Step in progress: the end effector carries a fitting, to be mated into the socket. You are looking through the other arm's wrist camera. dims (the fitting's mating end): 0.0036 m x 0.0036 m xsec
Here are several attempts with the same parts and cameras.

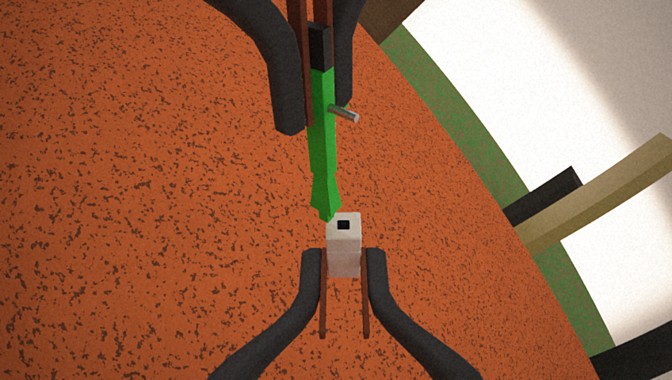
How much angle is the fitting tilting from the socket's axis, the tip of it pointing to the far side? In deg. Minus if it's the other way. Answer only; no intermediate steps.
+3

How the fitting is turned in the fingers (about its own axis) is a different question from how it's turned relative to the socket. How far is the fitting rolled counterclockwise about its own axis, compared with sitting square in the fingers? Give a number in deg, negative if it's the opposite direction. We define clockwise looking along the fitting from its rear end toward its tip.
+9

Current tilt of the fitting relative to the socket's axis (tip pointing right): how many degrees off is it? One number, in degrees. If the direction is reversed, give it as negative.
0

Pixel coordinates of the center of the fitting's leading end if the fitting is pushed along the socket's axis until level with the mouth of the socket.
[327, 224]

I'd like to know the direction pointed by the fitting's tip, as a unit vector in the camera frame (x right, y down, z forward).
[0.02, 0.67, 0.74]

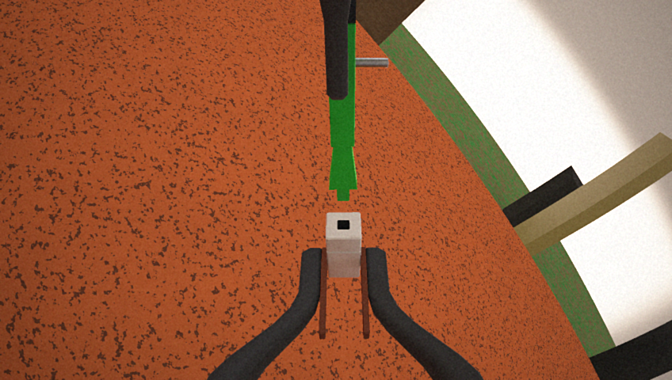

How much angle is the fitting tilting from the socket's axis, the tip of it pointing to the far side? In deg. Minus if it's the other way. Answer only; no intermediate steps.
0

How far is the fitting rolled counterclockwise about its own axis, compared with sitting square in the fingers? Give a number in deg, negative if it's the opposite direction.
0

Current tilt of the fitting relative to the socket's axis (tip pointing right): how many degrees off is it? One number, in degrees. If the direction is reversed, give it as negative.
0

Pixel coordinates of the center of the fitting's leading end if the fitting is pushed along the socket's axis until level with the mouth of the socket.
[343, 224]

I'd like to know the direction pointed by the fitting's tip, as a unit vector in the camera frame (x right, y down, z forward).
[0.02, 0.71, 0.71]
